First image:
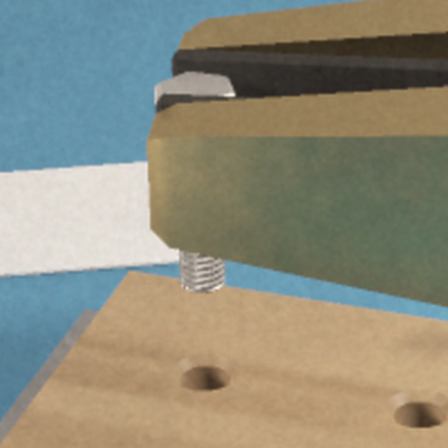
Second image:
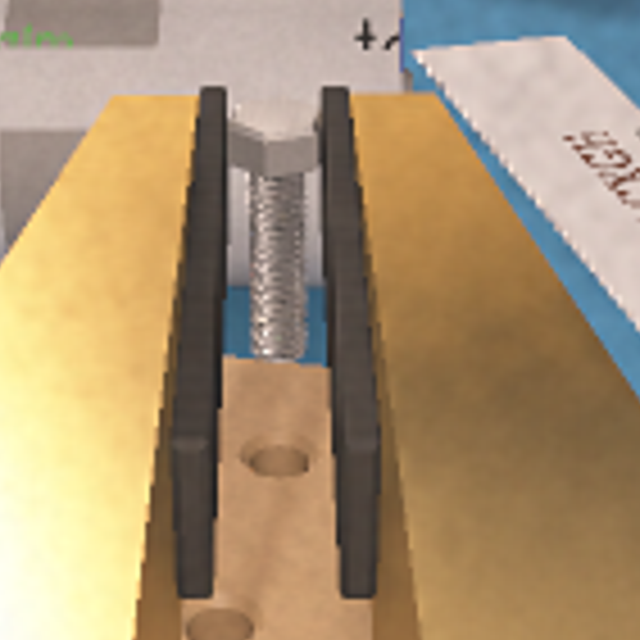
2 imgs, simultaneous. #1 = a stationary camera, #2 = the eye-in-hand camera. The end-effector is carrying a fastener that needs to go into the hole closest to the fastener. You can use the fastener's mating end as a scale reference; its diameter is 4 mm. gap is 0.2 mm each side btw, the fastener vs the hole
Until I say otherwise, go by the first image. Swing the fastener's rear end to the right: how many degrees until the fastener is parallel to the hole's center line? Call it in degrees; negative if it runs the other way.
0
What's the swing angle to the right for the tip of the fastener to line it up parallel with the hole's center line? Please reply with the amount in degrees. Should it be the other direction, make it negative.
0
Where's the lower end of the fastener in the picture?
[202, 282]
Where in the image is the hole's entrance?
[204, 372]
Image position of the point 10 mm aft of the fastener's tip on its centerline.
[198, 180]
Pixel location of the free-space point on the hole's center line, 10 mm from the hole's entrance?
[201, 274]
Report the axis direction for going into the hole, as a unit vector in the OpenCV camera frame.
[0.01, 0.85, 0.52]
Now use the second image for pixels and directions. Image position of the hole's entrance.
[279, 454]
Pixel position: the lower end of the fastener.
[278, 350]
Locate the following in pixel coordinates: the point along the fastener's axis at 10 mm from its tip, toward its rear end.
[277, 228]
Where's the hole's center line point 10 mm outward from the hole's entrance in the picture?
[278, 340]
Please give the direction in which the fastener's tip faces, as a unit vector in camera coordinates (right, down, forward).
[0.01, 0.92, 0.38]
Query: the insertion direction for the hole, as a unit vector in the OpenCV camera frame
[0.00, 0.92, 0.38]
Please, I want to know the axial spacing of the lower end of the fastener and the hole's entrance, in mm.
9.2 mm
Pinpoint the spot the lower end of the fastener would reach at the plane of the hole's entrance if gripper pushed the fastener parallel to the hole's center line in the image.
[279, 455]
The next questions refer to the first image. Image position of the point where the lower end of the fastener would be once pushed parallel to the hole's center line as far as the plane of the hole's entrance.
[206, 372]
